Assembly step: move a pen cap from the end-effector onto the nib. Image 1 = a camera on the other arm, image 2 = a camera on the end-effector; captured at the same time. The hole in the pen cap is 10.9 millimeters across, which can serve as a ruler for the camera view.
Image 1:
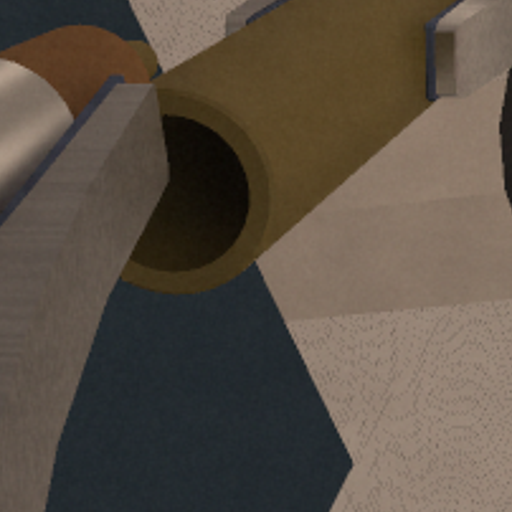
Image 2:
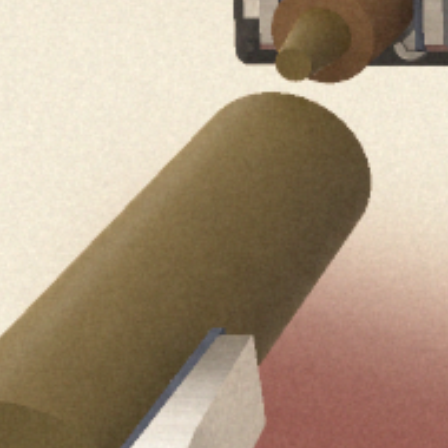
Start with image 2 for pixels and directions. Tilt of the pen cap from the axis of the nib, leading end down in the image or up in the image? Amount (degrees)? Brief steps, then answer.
Leading end at [285, 171]
30 mm back along its center line: [134, 355]
If it were straight, that would be at [132, 347]
The difference has a component of 7.5 px down in the image
At about 13.33 px/mm, that's 7.5 / 13.33 = 0.6 mm
Its tail end leans asin(0.6 / 30) = 1° that way, so its leading end points up in the image
=> 1 deg up
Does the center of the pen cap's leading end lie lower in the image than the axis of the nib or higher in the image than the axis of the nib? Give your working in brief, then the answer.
Leading end at [285, 171], nib at [293, 65]
Gap along the axis ≈ 0.3 mm
Pushed straight on, it lands at [286, 170]
Its miss has a component of 106.1 px down in the image
Scale that way ≈ 11.55 px/mm
Offset = 106.1 / 11.55 = 9.2 mm
=> lower
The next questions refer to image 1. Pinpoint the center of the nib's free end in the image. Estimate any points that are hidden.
[136, 61]
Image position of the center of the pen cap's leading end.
[169, 193]
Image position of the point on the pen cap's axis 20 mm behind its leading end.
[281, 113]
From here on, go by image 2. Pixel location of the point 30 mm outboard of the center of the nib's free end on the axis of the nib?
[137, 222]
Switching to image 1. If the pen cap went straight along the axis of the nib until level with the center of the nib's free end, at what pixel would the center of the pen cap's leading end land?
[167, 195]
